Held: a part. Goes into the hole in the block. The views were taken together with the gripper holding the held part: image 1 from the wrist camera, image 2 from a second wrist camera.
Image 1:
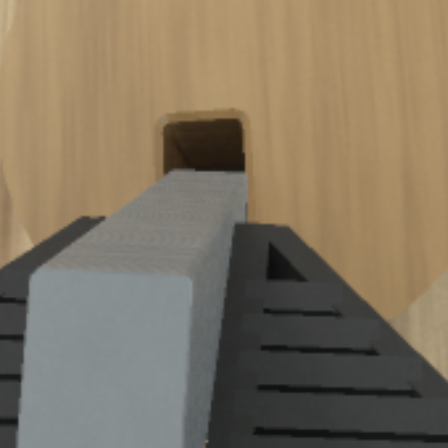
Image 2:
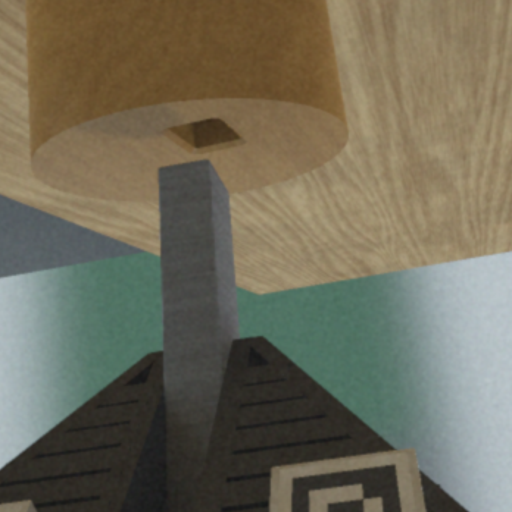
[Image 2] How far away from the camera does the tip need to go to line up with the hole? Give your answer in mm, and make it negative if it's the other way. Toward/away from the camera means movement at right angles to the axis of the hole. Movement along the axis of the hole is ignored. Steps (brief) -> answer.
Tip at [195, 180], hole at [205, 137]
Gap along the axis ≈ 10.7 mm
Pushed straight in, it lands at [189, 126]
Its miss has a component of 11.9 px nearer to the camera
Scale that way ≈ 1.74 px/mm
Offset = 11.9 / 1.74 = 6.8 mm
So: 6.8

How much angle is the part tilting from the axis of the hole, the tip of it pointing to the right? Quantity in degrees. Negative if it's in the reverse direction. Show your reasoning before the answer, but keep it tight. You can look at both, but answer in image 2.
Tip at [195, 180]
30 mm back along its center line: [203, 342]
If it were straight, that would be at [211, 346]
The difference has a component of 7.4 px to the left
At about 5.95 px/mm, that's 7.4 / 5.95 = 1.2 mm
Its rear end leans asin(1.2 / 30) = 2° that way, so its tip points to the right
So: 2

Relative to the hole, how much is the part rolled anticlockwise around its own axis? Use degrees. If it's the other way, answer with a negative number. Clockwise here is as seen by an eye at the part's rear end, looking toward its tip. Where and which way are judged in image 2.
-7

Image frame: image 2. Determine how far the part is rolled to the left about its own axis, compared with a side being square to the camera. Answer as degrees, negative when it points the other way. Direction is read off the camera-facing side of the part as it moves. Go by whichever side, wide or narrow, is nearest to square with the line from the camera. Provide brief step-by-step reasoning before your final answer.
Across its tip, its midline runs from [170, 185] to [219, 176]
Square to the camera, that would run from [169, 182] to [220, 179]
So it's rolled about 14° to the left
So: 14

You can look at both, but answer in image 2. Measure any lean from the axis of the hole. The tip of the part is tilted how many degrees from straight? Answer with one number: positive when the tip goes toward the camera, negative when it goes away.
-10°

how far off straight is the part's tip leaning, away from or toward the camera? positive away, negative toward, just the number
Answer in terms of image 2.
+10°
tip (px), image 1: [205, 239]
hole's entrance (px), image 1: [204, 184]
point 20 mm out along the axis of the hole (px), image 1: [194, 166]
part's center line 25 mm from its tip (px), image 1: [188, 268]
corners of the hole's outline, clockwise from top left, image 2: [163, 130], [215, 119], [243, 143], [196, 153]
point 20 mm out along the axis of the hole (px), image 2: [215, 235]
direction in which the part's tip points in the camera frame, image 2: [-0.11, -0.87, 0.48]
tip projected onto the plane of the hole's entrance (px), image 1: [210, 244]
